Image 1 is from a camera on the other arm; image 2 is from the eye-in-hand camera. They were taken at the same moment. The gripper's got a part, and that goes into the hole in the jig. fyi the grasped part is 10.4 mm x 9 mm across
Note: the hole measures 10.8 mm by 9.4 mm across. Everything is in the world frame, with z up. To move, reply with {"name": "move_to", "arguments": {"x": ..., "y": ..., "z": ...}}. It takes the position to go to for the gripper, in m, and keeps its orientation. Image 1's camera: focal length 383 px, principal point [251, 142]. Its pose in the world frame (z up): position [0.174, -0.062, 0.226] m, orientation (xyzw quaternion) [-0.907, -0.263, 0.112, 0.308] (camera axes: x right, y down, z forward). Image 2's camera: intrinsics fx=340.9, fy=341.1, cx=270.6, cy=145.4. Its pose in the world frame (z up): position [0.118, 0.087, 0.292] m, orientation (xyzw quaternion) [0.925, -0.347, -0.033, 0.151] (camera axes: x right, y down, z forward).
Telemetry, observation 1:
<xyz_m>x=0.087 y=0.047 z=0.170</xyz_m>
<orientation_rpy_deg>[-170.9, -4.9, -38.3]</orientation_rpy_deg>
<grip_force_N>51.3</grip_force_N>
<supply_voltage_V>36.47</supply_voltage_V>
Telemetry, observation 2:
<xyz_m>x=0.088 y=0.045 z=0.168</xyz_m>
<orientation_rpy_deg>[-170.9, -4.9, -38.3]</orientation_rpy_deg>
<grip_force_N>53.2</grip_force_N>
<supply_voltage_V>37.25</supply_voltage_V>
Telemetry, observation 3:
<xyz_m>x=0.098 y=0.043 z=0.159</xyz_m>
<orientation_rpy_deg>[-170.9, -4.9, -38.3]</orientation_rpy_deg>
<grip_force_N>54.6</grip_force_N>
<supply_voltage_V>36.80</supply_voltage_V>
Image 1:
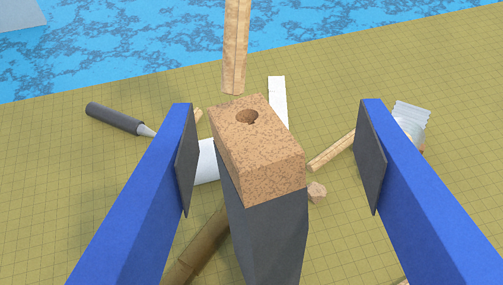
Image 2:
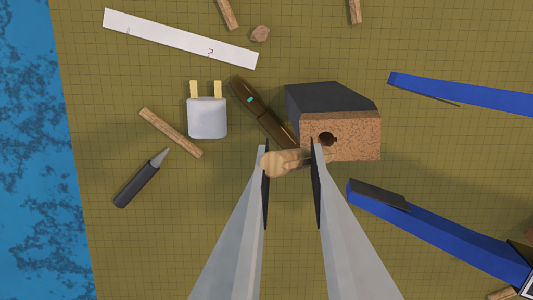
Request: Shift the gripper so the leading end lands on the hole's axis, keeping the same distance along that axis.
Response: {"name": "move_to", "arguments": {"x": 0.100, "y": 0.046, "z": 0.159}}
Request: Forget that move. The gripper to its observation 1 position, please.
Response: {"name": "move_to", "arguments": {"x": 0.087, "y": 0.047, "z": 0.170}}
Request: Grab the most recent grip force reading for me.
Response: 54.6 N
